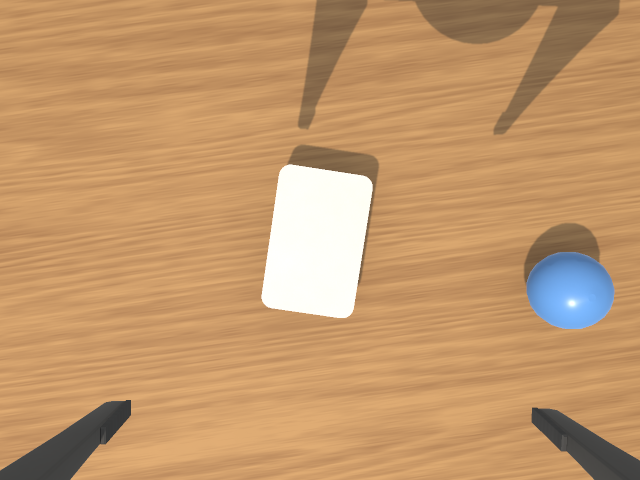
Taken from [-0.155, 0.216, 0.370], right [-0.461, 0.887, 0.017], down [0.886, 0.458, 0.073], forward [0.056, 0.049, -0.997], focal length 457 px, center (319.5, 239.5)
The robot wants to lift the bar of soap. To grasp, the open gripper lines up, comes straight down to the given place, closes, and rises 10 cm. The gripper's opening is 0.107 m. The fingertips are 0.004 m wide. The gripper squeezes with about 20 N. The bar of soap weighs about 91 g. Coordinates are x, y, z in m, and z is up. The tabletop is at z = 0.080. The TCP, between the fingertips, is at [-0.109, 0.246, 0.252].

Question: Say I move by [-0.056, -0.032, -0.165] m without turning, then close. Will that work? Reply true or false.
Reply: true

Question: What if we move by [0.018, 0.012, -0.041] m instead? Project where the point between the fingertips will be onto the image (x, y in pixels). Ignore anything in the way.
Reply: [335, 417]

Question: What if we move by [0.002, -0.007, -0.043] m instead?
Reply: [306, 354]
